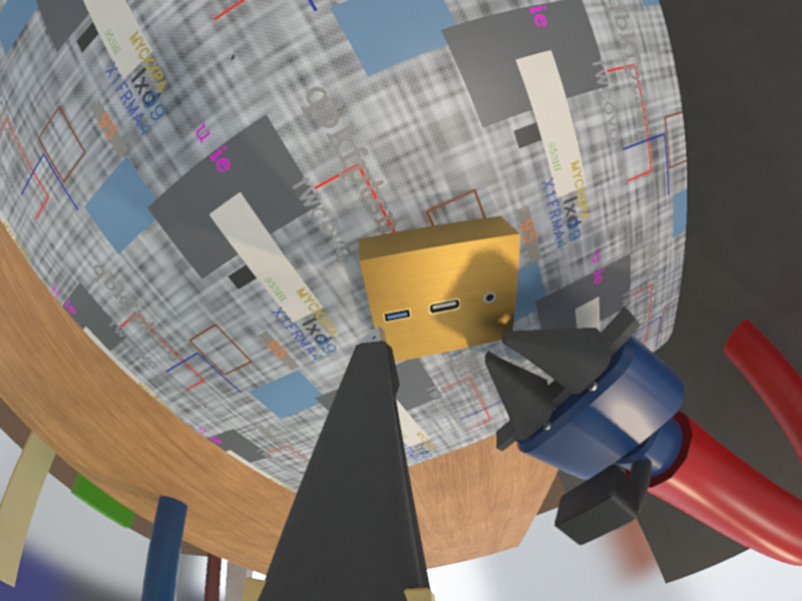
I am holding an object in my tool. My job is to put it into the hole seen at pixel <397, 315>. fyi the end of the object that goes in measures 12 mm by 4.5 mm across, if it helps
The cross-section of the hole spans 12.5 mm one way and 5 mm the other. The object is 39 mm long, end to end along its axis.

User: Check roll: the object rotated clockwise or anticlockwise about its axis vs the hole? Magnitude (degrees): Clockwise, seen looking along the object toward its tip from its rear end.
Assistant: 31° anticlockwise

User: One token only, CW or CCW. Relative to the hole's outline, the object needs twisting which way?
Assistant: CW

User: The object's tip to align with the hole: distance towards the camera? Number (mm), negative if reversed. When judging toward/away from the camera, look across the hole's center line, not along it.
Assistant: 0

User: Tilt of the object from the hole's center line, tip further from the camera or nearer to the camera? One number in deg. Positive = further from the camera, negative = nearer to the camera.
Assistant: 0

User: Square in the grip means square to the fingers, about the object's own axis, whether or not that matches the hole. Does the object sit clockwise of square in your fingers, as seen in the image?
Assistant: No

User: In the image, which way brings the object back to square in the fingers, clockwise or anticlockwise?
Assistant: clockwise

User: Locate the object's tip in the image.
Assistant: (371, 335)

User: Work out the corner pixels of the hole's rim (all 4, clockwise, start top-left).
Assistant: (383, 313), (409, 308), (410, 317), (385, 321)

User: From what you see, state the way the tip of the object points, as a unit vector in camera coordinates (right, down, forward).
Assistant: [-0.16, -0.57, 0.81]

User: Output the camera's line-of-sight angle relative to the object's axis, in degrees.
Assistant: 40

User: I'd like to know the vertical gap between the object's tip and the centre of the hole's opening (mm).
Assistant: 12

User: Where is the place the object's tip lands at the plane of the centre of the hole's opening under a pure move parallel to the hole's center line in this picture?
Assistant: (370, 319)
